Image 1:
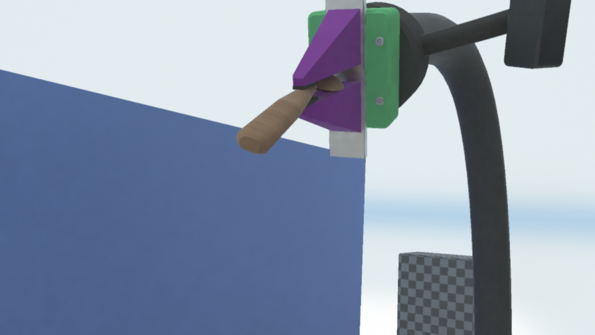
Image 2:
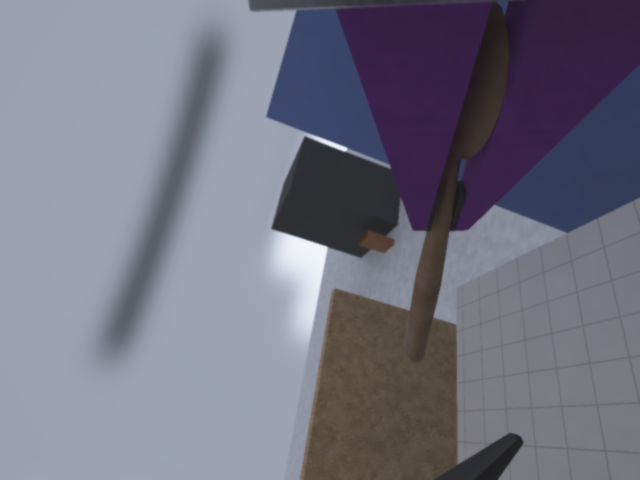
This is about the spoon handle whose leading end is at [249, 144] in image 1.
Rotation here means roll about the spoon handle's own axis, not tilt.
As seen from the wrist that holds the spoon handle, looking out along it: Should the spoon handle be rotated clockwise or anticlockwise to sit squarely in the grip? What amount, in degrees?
clockwise, 21°
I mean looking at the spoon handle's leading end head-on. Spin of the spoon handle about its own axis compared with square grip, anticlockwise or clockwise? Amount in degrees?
clockwise, 21°
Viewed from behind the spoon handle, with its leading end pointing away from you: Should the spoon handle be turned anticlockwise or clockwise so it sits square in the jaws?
clockwise
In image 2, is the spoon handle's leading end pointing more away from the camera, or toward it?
away
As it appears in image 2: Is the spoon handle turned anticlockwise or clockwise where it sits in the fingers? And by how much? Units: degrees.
anticlockwise, 21°
